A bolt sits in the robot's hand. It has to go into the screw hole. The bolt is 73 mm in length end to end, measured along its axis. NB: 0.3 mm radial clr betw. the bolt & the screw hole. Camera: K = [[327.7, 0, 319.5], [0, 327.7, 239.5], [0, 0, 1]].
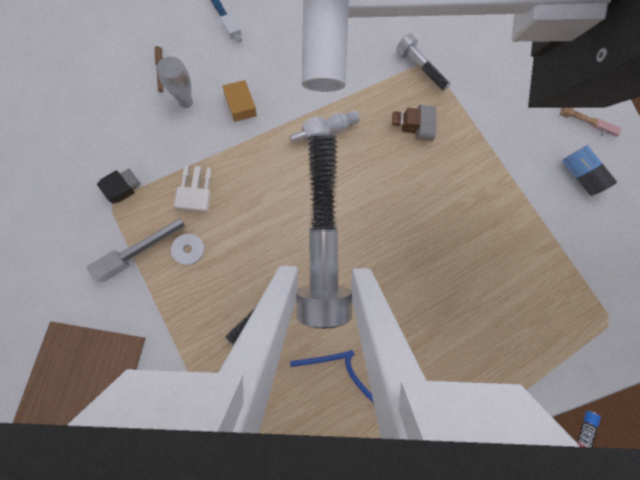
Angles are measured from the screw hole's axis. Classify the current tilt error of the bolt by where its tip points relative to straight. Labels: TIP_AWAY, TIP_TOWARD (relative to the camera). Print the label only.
TIP_AWAY

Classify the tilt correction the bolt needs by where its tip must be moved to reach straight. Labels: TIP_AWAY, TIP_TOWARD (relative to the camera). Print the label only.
TIP_TOWARD

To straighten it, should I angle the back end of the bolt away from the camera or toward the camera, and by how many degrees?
Away from the camera, 2 degrees

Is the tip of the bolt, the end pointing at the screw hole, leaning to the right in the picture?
No

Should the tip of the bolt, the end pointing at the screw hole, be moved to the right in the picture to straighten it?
Yes

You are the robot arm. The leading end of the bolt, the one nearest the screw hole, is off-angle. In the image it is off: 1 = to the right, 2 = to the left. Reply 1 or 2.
2
